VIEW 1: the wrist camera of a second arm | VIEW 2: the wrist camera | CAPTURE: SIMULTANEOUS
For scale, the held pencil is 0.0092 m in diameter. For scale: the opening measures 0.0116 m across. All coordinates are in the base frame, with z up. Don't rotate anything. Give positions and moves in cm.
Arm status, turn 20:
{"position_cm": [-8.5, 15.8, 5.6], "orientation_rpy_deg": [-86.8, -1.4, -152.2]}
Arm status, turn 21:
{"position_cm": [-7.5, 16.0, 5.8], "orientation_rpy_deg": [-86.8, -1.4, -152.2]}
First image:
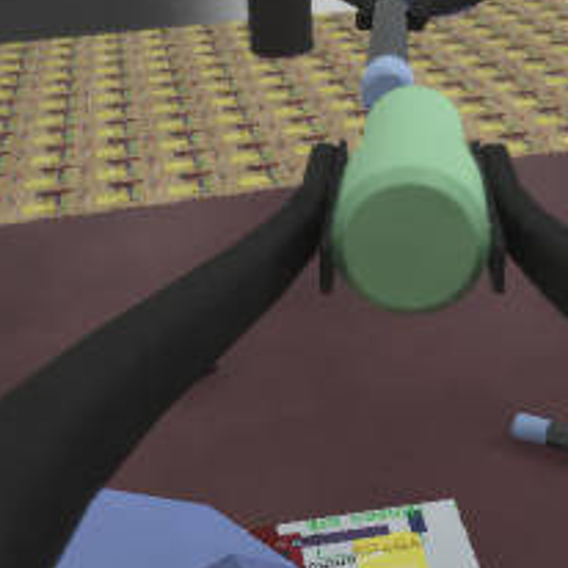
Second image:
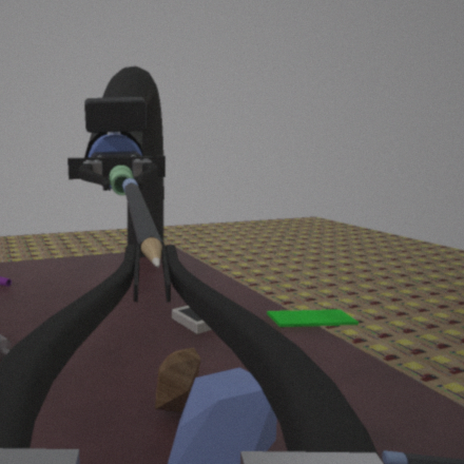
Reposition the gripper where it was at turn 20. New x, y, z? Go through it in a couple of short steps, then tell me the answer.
Now at [-7.5, 16.0, 5.8]
Move by [-1.0, -0.2, -0.2]
x: -7.5 - 1.0 = -8.5
y: 16.0 - 0.2 = 15.8
z: 5.8 - 0.2 = 5.6
So: [-8.5, 15.8, 5.6]
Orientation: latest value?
[-86.8, -1.4, -152.2]
